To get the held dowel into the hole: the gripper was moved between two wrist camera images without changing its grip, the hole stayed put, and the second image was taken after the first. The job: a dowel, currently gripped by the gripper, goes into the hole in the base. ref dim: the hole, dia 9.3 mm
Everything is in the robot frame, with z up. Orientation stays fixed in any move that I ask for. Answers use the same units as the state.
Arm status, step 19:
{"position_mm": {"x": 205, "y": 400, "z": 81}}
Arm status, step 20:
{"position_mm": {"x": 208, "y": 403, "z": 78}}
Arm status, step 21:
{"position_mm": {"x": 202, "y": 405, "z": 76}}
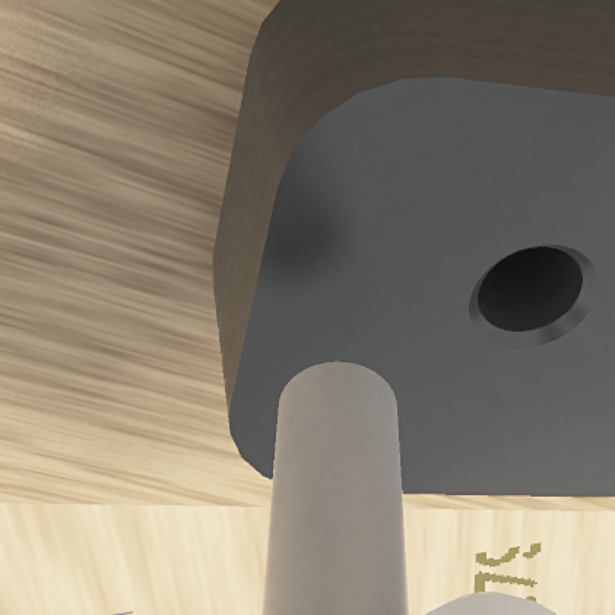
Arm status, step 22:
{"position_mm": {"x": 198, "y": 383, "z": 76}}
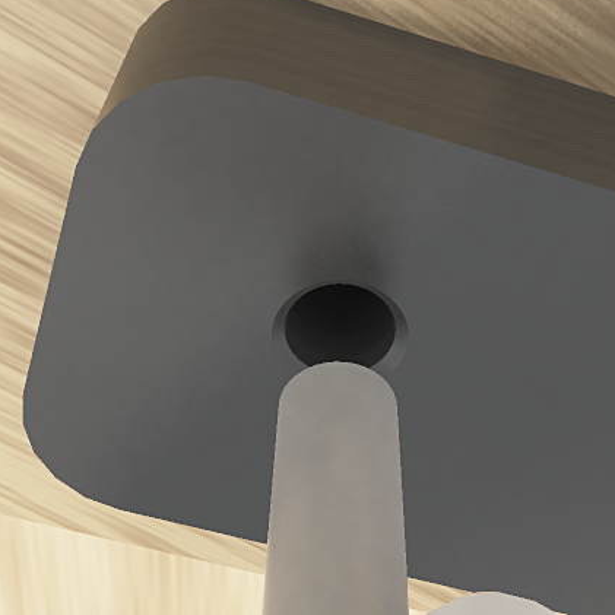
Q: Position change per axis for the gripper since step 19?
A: {"x": -7, "y": -17, "z": -5}
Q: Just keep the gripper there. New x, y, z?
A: {"x": 198, "y": 383, "z": 76}
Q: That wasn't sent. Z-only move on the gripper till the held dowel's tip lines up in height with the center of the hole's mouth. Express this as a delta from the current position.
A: {"x": 0, "y": 0, "z": -9}
